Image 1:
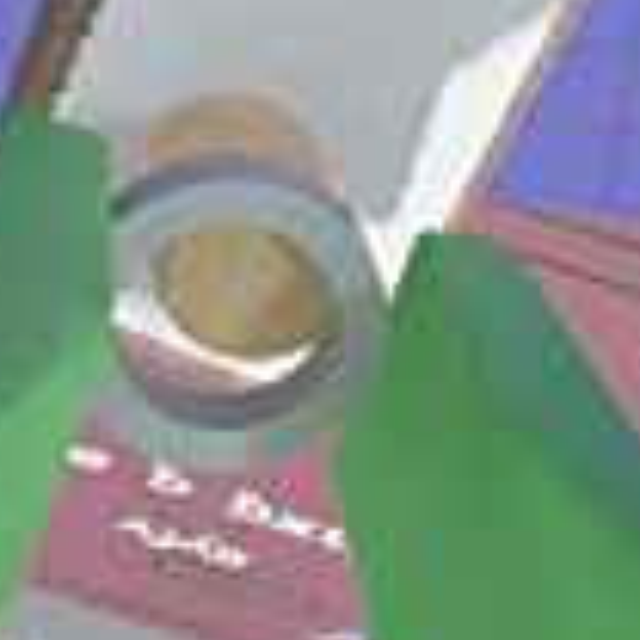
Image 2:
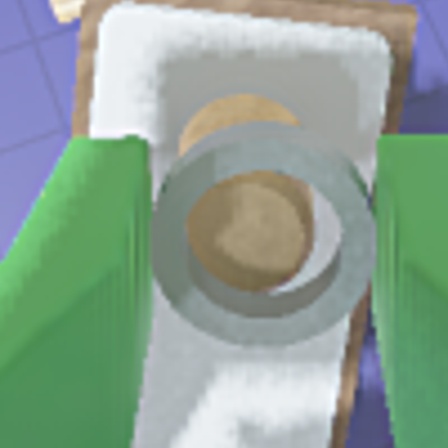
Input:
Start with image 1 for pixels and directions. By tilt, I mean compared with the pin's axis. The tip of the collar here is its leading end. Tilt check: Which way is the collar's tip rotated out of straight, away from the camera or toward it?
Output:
The tip is rotated 3.7° toward the camera.
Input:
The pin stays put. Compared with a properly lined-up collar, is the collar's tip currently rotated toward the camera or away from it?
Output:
The tip is rotated 3.7° toward the camera.
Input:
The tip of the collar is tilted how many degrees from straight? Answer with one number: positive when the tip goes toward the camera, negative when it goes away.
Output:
+3.7°
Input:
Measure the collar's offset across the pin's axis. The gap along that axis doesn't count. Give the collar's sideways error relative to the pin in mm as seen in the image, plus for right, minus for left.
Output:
-3.8 mm
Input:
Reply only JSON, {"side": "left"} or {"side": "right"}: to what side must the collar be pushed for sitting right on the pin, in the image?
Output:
{"side": "right"}
